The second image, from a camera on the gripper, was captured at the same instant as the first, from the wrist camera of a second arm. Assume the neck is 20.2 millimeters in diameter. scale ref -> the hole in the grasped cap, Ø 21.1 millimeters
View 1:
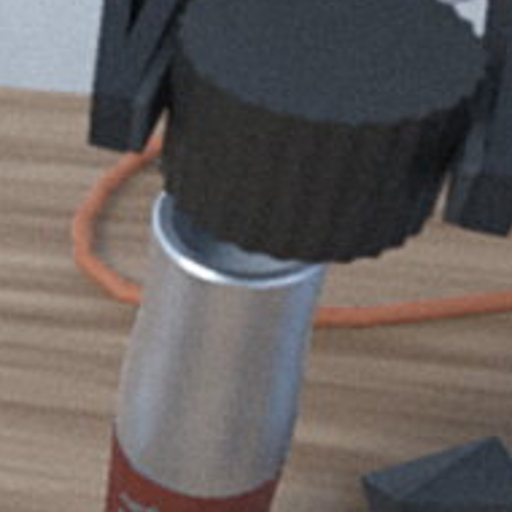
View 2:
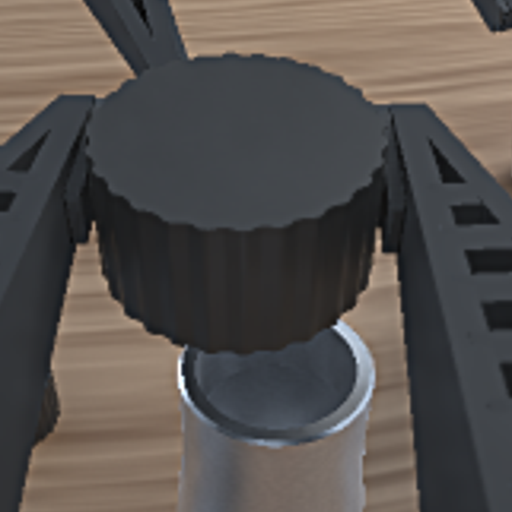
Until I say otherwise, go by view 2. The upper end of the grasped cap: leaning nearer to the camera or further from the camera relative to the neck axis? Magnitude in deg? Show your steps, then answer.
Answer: If it were straight, the grasped cap would be seen about 48° from end-on
It's seen about 46° from end-on
Its upper end leans 48 - 46 = 2° nearer to the camera, so its bottom points further from the camera
Final answer: Nearer, 2°

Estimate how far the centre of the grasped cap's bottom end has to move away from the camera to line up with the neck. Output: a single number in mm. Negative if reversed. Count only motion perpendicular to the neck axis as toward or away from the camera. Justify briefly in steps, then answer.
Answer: View 2: bottom at (236, 252), neck at (276, 366)
View 1: bottom at (294, 175), neck at (245, 219)
Let g be the gap along the axis, d the offset away from view 2's camera, and s the offset to the right in view 2
s ≈ -4.2 mm
In view 2 it looks 11.4 mm out along the axis: 0.64 g + 0.76 d + 0.03 s = 11.4
In view 1 it looks 5.1 mm out along the axis: 0.76 g - 0.65 d + 0.05 s = 5.1
Solving: g = 11.6 mm, d = 5.4 mm
Final answer: -5.4
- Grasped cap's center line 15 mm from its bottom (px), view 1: (328, 40)
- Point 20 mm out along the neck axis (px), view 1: (278, 66)
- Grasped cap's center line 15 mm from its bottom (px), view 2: (236, 132)
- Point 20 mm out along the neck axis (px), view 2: (282, 222)
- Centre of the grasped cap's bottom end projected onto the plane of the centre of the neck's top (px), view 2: (237, 329)
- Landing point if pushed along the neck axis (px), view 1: (273, 259)

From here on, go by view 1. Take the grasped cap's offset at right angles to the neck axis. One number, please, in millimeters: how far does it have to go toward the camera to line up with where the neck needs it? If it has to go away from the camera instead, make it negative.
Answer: -5.5 mm

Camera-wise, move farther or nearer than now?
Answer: Farther
